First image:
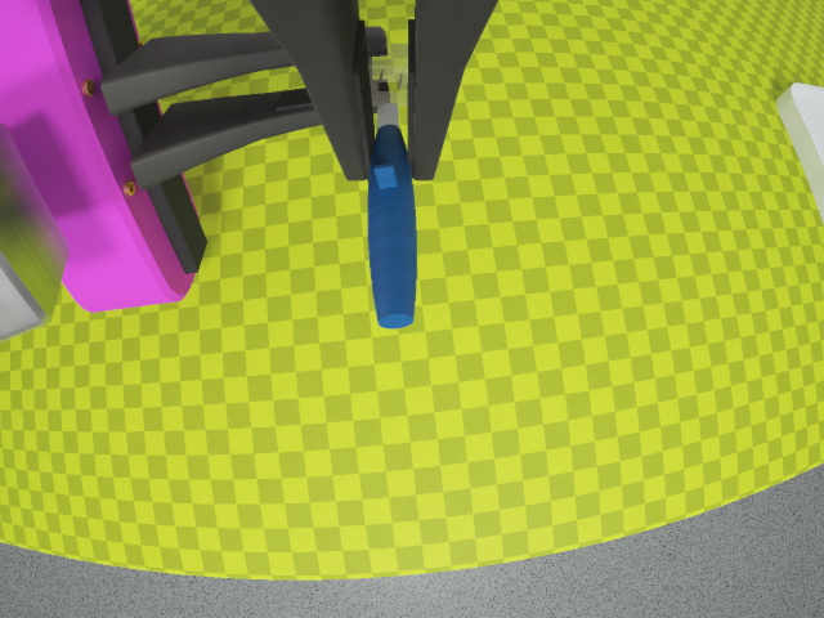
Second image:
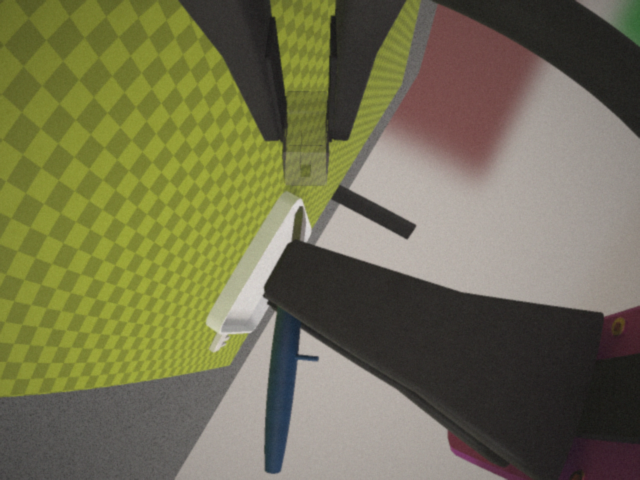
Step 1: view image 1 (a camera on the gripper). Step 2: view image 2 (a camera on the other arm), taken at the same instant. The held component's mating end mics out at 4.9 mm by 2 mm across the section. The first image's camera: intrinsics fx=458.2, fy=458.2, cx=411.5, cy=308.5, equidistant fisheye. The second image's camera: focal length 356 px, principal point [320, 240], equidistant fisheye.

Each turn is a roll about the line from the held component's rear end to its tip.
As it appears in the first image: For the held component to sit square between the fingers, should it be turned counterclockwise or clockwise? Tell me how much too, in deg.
Clockwise, 9°
